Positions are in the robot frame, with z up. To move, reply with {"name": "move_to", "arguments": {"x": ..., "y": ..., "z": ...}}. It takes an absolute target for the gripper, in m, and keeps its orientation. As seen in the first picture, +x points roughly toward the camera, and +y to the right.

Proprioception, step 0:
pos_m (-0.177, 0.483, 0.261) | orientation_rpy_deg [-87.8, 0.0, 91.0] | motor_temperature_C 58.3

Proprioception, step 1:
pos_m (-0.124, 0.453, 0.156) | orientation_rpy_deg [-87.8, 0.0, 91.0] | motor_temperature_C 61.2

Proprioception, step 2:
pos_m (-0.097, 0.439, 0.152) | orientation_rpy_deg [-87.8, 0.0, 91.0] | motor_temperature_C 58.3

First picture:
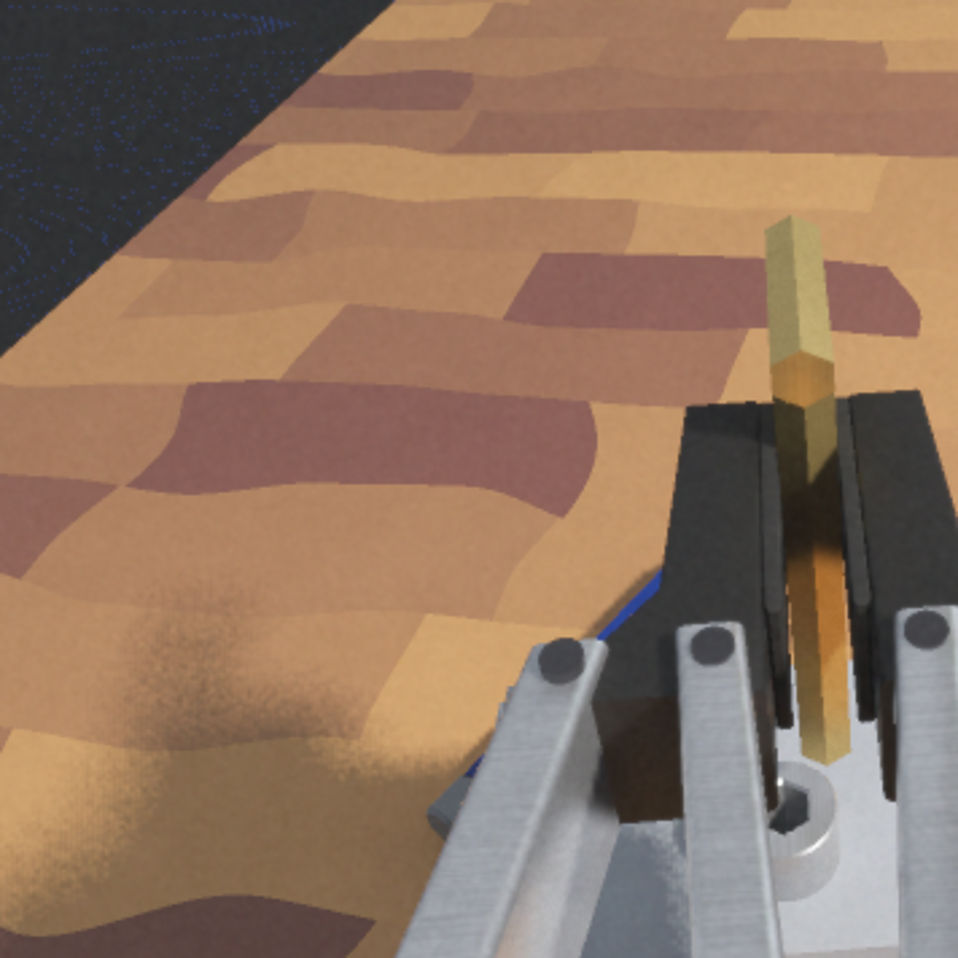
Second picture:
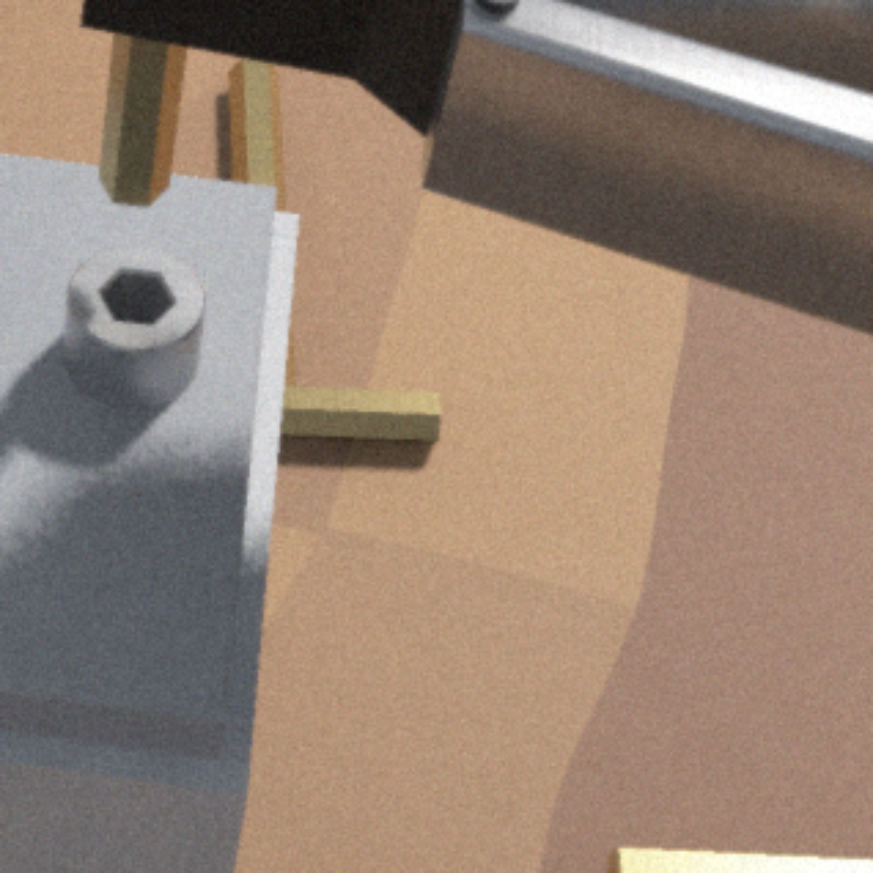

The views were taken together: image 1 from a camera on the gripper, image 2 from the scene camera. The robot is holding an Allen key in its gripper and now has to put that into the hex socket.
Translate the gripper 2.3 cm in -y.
{"name": "move_to", "arguments": {"x": -0.097, "y": 0.416, "z": 0.152}}
